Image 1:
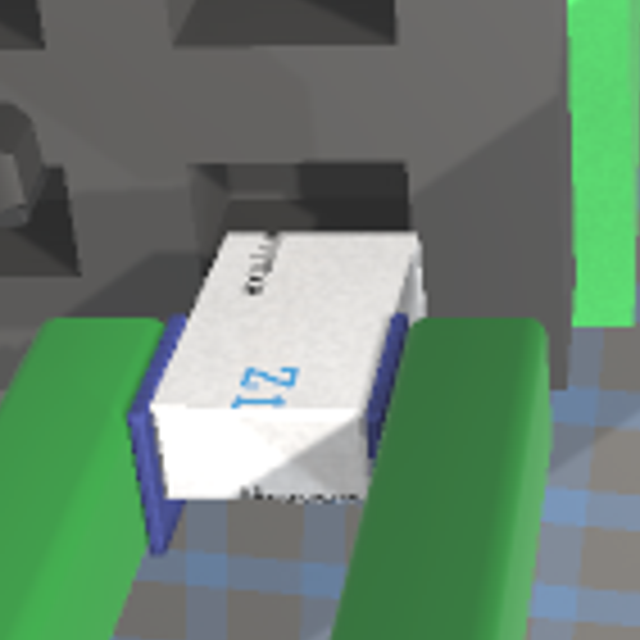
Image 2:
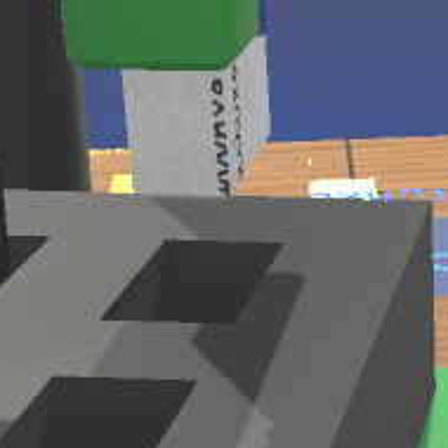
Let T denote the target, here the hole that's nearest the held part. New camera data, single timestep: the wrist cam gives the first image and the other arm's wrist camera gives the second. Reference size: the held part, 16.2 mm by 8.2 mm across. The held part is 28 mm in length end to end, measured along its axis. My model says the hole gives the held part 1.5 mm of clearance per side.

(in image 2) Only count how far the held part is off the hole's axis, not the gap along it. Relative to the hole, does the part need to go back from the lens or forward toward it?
Forward toward the lens, 3.3 mm.
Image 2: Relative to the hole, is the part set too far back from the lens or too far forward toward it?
Too far back from the lens, 3.3 mm.
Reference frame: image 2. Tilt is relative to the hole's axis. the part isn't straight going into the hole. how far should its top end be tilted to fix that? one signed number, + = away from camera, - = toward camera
+2°
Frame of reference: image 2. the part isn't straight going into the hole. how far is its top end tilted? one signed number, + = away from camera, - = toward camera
-2°
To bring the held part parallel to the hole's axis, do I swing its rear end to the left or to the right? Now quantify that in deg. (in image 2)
right, 1°
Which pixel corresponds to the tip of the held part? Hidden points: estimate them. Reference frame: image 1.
(328, 274)
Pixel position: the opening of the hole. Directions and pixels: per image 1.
(301, 220)
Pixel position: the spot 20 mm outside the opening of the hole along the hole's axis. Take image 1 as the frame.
(266, 335)
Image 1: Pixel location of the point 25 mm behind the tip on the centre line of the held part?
(269, 436)
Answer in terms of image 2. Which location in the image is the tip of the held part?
(205, 167)
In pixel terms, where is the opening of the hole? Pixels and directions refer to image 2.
(197, 279)
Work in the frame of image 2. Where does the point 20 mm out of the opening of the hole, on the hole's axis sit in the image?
(181, 56)
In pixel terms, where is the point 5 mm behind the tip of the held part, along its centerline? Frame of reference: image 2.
(201, 113)
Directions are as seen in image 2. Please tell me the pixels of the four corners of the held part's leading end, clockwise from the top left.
(187, 139), (263, 140), (225, 199), (142, 197)
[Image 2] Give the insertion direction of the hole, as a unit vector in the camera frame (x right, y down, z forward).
[0.00, 0.95, 0.32]
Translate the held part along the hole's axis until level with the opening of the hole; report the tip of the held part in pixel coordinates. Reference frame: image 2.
(212, 264)
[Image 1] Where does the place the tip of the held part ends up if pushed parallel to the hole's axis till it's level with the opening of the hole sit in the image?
(341, 223)
